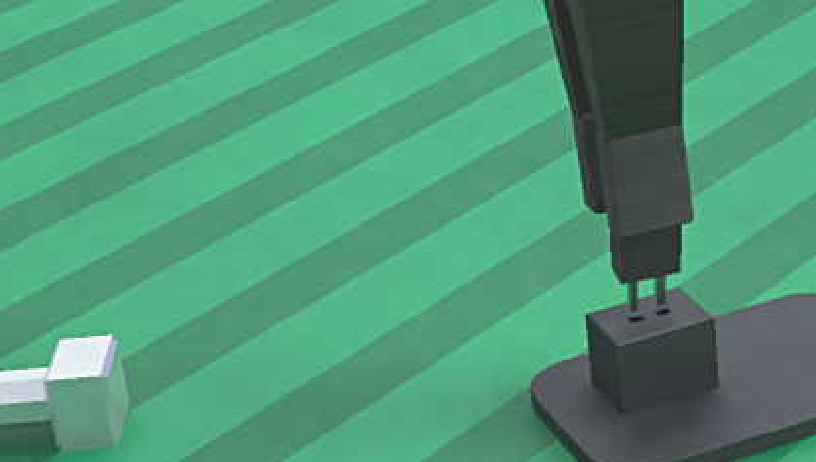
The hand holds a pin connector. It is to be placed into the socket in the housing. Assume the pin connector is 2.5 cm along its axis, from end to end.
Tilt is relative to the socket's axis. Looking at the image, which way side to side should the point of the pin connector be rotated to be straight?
Right
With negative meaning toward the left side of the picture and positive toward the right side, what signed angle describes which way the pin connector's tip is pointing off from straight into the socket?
-3°
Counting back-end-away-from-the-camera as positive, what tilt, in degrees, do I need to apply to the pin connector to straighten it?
7 degrees
